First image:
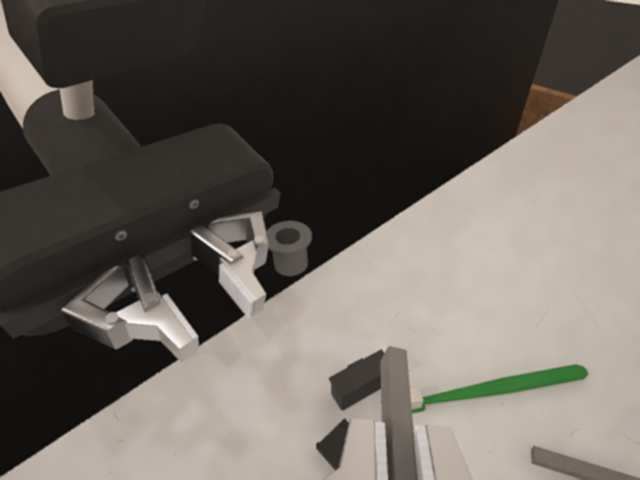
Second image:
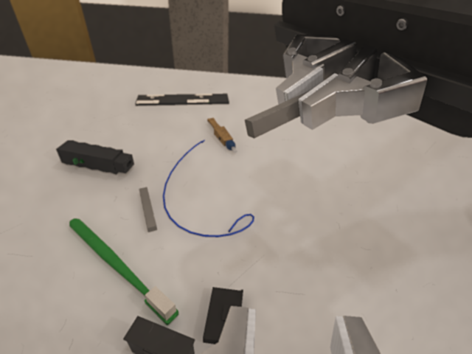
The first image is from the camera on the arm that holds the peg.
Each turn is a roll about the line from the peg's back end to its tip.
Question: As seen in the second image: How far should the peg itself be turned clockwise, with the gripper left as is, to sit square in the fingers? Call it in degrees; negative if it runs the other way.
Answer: 14
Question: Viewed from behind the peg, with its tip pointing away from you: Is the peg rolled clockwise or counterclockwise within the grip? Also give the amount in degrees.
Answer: clockwise, 14 degrees
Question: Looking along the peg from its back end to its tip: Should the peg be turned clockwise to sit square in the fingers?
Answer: no
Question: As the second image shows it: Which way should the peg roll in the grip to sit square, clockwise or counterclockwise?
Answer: clockwise
